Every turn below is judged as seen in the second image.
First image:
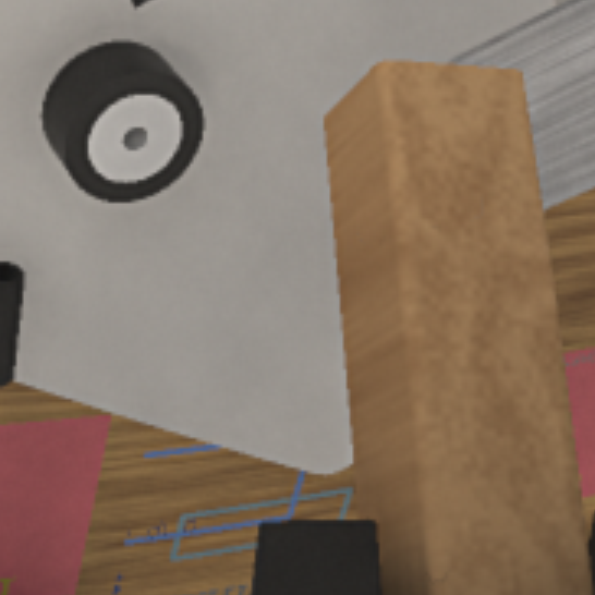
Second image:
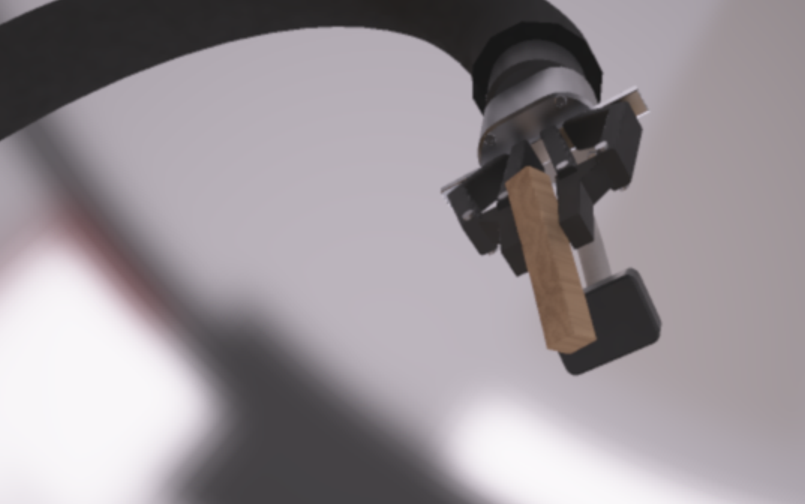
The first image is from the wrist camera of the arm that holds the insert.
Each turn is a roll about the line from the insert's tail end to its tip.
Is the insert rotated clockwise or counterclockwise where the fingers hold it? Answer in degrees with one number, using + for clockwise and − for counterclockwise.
-20

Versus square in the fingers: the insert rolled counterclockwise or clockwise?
Counterclockwise
